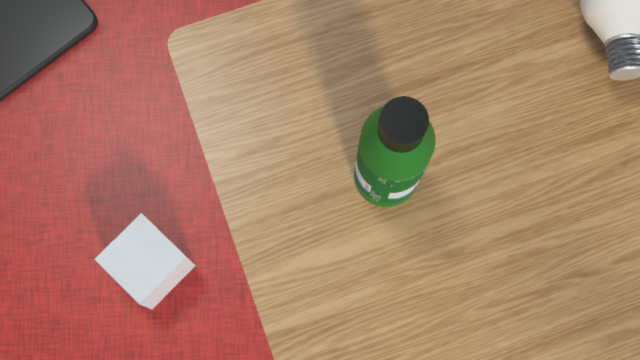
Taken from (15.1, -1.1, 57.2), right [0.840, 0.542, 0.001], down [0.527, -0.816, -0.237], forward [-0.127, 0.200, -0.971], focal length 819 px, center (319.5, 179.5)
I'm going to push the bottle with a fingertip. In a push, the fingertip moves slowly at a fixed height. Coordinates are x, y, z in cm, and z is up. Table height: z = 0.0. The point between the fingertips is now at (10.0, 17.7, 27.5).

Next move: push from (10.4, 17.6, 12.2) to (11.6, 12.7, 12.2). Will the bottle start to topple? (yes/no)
yes
